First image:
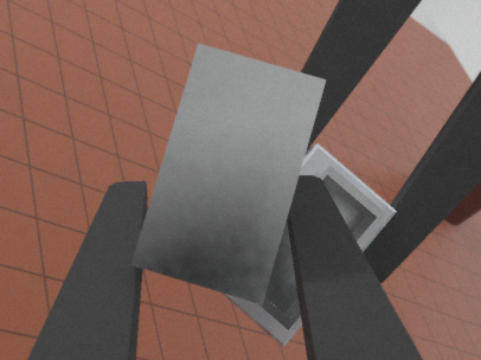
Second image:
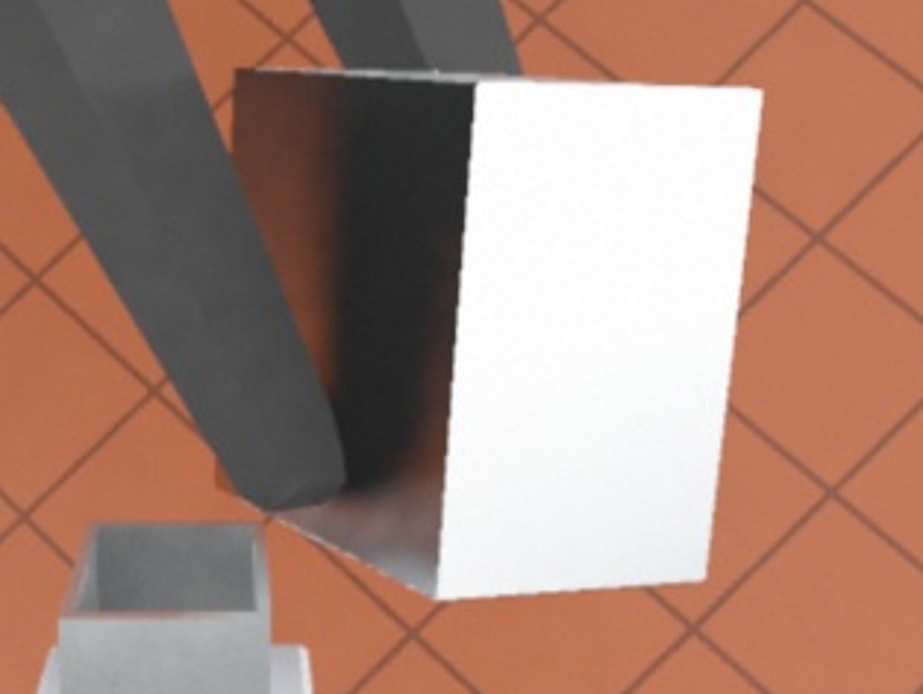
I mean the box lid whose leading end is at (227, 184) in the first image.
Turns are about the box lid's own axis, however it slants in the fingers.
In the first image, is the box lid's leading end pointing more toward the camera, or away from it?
Away
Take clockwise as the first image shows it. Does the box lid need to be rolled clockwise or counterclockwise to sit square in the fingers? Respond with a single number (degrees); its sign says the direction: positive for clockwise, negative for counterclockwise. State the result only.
-18.5
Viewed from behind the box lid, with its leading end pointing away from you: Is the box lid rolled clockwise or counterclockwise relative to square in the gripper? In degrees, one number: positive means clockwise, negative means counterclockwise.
18.5
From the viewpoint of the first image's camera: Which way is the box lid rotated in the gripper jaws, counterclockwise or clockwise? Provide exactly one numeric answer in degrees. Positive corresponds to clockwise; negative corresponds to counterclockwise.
18.5
